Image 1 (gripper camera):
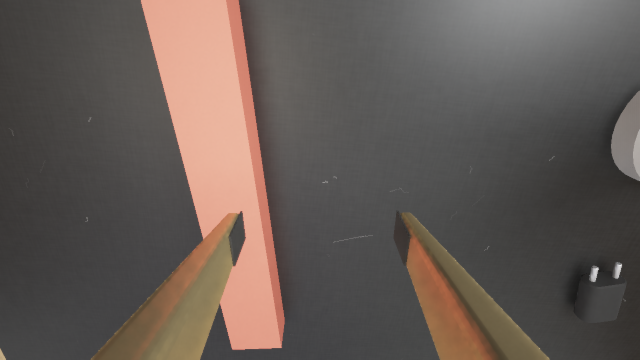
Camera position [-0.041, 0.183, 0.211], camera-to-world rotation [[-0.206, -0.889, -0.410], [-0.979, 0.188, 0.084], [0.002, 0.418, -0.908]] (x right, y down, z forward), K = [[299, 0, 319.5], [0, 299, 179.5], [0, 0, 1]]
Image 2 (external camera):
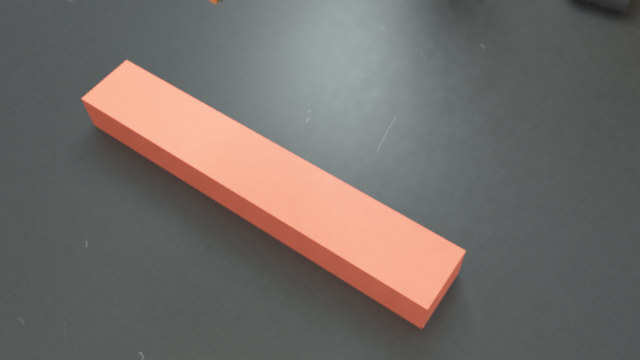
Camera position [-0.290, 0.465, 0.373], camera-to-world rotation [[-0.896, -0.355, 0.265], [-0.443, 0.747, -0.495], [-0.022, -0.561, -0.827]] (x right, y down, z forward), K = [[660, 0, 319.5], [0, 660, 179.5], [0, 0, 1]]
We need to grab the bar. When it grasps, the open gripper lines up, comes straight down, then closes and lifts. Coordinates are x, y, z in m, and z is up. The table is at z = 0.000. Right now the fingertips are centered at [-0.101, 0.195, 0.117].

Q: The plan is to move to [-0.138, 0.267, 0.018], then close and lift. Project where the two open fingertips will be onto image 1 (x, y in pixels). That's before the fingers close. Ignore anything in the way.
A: [197, 209] and [273, 208]

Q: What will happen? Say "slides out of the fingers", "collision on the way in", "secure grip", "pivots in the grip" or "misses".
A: secure grip

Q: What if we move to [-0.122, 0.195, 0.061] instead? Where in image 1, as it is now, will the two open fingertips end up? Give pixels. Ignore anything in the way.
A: [277, 200] and [376, 200]

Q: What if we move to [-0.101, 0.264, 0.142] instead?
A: [15, 308] and [194, 307]

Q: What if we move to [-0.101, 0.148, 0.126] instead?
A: [373, 216] and [543, 215]

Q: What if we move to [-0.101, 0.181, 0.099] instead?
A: [285, 195] and [417, 195]

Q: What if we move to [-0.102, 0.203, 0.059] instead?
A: [255, 170] and [357, 170]

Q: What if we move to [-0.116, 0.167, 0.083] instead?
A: [324, 202] and [439, 201]

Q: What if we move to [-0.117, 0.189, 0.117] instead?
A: [272, 255] and [414, 255]

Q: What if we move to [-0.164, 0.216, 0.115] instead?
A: [244, 340] and [363, 340]
